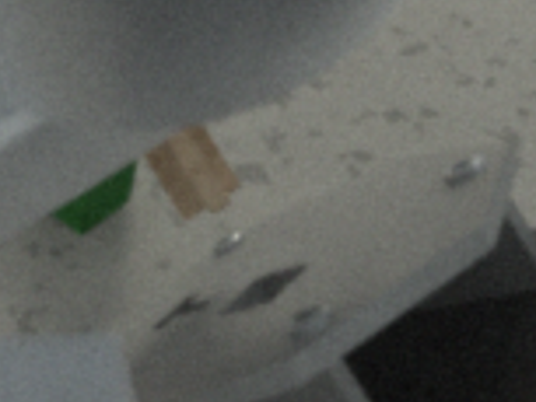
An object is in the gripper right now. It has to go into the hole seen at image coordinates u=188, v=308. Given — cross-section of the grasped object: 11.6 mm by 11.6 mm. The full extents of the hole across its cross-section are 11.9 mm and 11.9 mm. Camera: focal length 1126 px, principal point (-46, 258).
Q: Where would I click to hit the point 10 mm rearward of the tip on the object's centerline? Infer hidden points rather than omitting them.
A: (187, 158)
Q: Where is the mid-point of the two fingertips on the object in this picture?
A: (144, 92)
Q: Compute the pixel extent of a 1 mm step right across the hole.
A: 5.6
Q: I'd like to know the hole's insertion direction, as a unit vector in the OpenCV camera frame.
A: [0.55, 0.83, 0.09]
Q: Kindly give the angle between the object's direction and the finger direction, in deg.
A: 74 degrees
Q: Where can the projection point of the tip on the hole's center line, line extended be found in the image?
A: (149, 248)
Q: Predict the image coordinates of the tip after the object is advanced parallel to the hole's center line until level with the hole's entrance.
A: (254, 266)
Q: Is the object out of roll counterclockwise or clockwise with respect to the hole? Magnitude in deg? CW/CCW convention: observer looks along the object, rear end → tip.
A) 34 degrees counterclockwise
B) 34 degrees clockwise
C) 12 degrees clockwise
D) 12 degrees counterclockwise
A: B
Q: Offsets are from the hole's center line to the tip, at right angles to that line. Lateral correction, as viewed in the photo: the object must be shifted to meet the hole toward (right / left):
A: Left
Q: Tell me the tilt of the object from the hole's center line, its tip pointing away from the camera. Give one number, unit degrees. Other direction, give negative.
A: 2
